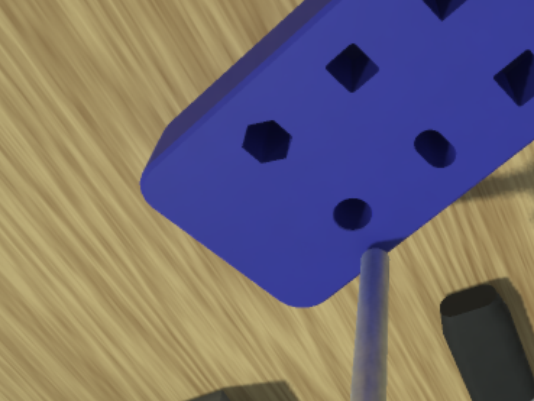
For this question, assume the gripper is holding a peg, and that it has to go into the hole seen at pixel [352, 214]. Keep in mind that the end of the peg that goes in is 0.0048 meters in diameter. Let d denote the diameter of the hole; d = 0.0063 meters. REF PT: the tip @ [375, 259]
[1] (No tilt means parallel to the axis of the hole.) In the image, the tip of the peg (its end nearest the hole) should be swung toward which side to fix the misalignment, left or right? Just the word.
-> left
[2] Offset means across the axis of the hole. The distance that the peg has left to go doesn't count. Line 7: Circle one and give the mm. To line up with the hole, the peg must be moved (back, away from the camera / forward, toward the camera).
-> Forward, toward the camera, 8.1 mm
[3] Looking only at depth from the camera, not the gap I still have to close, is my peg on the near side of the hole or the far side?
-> It's on the far side.
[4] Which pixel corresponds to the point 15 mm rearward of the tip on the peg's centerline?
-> [372, 321]
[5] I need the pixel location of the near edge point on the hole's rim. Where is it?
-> [352, 198]
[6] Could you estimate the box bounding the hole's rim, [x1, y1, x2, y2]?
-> [333, 199, 371, 230]
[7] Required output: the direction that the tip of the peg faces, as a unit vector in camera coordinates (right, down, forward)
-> [-0.06, -0.47, 0.88]
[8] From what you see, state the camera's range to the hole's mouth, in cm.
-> 12.2 cm
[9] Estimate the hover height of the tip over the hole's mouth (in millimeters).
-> 1.7
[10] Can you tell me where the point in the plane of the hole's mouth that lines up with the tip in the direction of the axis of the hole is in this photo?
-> [375, 253]
